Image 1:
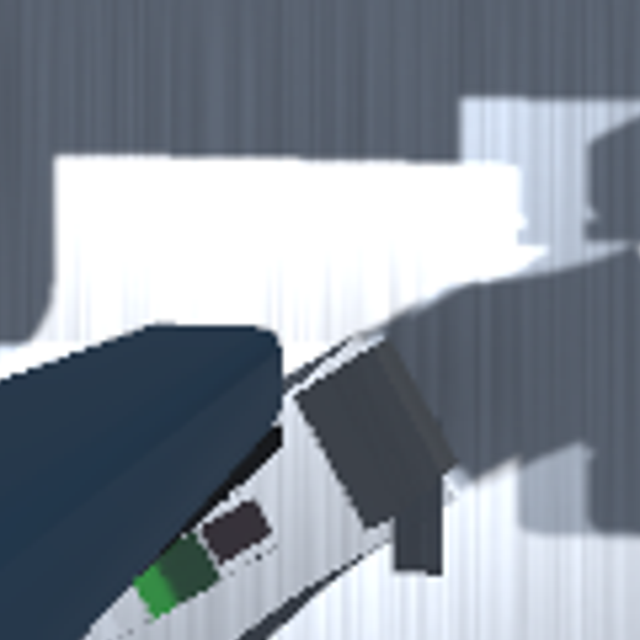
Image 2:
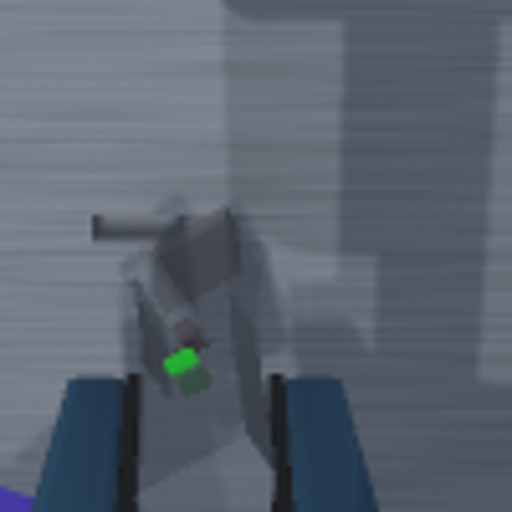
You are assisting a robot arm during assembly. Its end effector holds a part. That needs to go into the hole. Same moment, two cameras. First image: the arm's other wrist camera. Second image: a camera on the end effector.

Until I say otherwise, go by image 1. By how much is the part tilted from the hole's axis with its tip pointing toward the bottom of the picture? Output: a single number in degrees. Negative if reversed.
1
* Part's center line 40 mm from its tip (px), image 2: [204, 459]

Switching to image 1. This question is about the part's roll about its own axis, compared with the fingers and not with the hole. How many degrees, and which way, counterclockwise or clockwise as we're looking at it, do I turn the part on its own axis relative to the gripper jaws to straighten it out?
31 degrees clockwise

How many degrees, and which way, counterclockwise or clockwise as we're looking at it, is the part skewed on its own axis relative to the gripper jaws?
31 degrees counterclockwise
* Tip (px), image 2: [195, 234]
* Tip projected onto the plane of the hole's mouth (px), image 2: [195, 227]
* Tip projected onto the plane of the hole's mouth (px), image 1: [414, 402]
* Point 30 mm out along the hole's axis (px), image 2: [127, 404]
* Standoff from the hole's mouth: 1.4 mm
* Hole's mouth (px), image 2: [139, 229]
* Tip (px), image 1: [408, 408]

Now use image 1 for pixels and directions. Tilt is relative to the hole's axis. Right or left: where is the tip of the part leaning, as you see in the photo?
right

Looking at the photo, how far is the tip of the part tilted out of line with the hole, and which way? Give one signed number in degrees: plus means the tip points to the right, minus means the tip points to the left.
4°

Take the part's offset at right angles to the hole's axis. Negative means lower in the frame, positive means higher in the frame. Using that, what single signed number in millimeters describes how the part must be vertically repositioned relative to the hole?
-5.7 mm

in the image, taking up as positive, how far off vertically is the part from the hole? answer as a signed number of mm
+5.7 mm
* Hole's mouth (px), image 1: [417, 496]

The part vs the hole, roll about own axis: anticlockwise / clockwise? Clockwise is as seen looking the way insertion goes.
Anticlockwise

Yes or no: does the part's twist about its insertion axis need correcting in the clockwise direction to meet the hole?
Yes

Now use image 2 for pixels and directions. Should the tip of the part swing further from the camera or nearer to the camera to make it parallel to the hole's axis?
Nearer
